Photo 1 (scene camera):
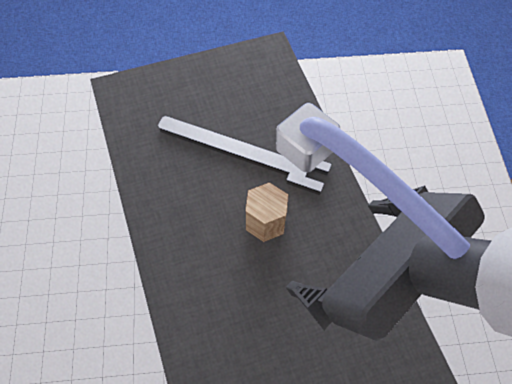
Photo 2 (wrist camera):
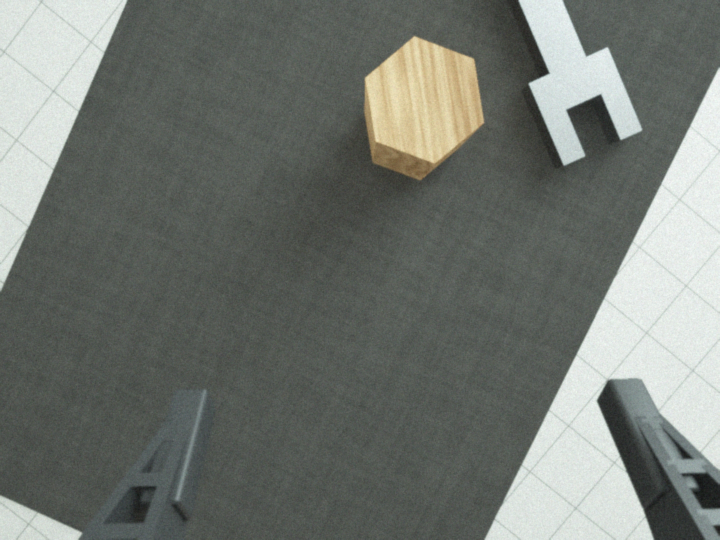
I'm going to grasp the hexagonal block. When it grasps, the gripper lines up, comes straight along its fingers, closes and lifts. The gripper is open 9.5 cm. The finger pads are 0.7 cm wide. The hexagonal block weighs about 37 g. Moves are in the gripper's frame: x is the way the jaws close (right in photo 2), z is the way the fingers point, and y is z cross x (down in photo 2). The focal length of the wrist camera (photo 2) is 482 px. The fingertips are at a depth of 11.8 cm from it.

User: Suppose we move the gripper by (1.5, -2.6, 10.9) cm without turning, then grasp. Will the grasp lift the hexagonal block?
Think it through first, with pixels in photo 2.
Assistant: Open fingertips: (297, 106) and (550, 99)
Their height above the table: 3.8 cm
Way in: clear.
The fingers overlap it by 1.1 cm from their tips.
Width at the pads: 4.1 cm
Once gripped, the pads press on it head-on.
Weight: about 37 g
Center of mass: (417, 116)
The pads can hold that.
Answer: Yes

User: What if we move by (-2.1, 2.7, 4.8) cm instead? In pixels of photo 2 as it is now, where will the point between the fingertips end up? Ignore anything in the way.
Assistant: (332, 321)

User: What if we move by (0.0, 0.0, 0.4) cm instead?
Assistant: (405, 381)
